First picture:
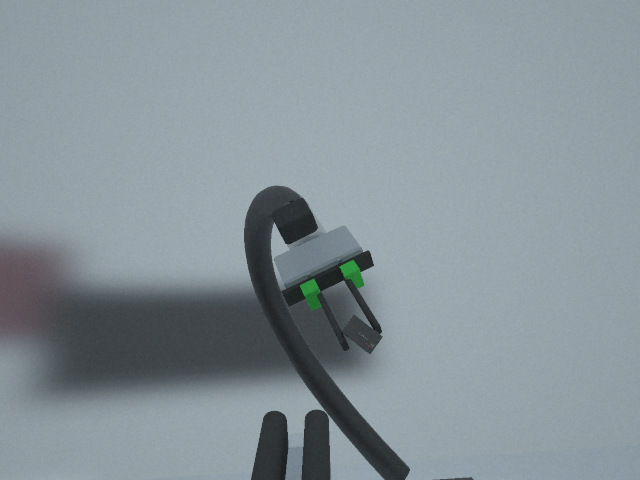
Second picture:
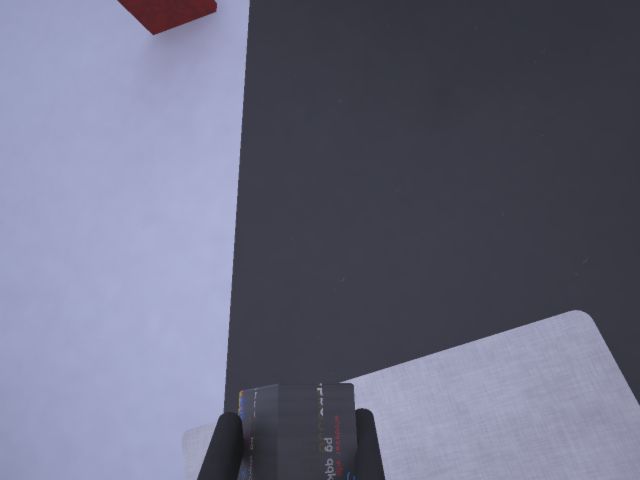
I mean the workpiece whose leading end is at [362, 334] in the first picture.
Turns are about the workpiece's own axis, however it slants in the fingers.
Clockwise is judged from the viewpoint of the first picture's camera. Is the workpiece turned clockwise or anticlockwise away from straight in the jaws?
Anticlockwise
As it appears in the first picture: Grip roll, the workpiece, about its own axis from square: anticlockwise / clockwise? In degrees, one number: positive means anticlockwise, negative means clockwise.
27
